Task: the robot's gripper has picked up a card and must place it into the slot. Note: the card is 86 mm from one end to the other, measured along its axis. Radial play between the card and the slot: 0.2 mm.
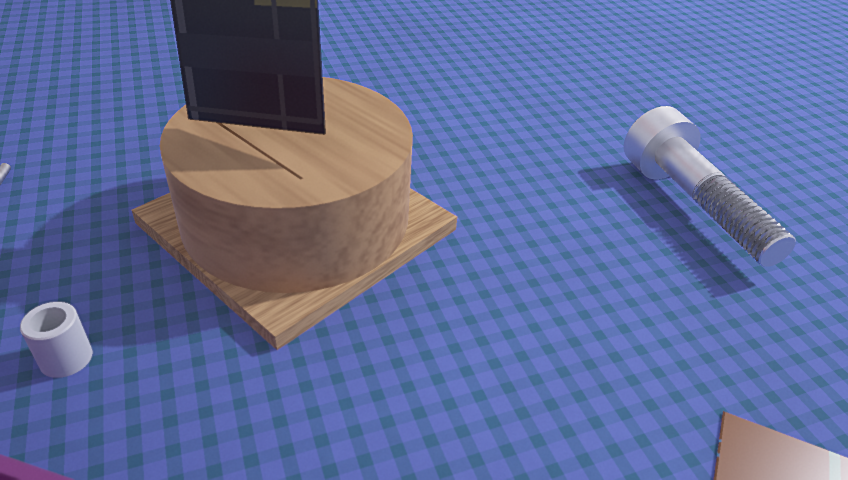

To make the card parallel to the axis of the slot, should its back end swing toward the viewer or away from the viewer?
Toward

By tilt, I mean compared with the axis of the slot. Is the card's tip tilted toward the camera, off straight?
Yes.

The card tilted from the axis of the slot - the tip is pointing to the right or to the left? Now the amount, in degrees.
Left, 1.2 degrees

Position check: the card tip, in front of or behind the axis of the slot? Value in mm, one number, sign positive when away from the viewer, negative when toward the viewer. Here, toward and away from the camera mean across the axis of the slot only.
0

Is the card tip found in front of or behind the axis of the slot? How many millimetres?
0 mm

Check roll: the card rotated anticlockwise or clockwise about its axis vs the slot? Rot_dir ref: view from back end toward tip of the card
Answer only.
Anticlockwise

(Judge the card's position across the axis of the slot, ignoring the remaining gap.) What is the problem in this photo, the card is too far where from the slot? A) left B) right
B

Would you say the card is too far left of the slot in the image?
No

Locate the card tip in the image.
(254, 126)

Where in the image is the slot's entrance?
(251, 145)

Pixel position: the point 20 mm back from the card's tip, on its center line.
(248, 67)

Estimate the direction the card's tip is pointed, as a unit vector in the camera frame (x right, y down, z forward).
[-0.01, 0.90, 0.43]

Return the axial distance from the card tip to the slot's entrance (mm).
7 mm

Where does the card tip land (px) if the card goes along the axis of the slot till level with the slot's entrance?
(256, 144)

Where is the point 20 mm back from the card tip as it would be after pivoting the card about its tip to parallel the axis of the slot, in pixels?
(247, 72)
